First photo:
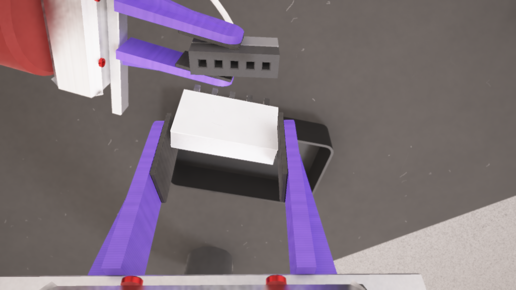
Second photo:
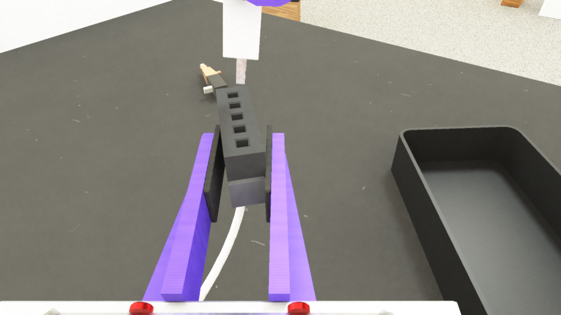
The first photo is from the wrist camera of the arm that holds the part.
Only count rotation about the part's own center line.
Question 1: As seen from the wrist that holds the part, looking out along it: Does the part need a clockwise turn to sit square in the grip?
No
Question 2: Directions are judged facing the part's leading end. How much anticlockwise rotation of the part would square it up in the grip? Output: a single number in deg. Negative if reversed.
-12
